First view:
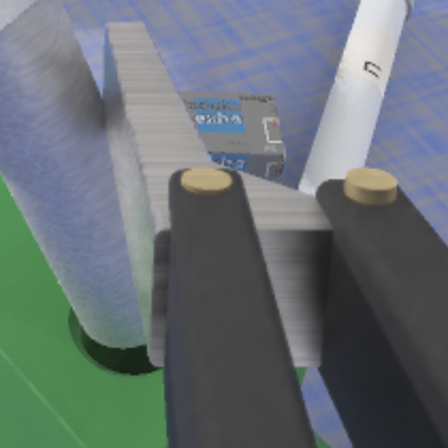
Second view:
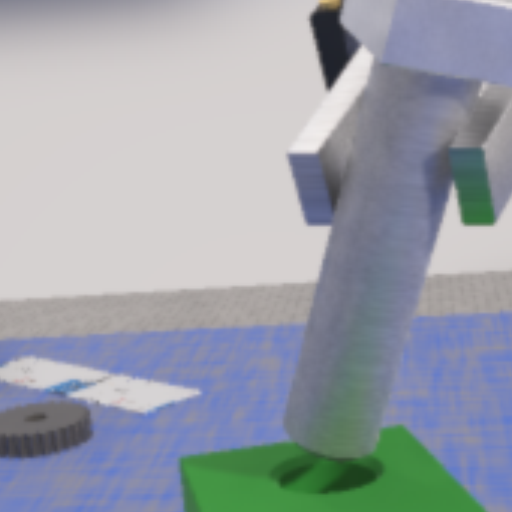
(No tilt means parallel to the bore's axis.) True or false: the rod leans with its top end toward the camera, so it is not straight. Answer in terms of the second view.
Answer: True
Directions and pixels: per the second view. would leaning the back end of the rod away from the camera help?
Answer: yes
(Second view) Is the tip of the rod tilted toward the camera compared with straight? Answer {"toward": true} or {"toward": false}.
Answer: {"toward": false}
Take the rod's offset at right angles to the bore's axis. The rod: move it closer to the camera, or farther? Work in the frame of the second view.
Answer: Closer
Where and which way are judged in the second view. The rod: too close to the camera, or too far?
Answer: Too far
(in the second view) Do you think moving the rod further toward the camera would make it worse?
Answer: No
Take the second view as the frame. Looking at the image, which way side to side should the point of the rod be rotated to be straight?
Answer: Right
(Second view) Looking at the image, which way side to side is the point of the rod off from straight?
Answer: Left
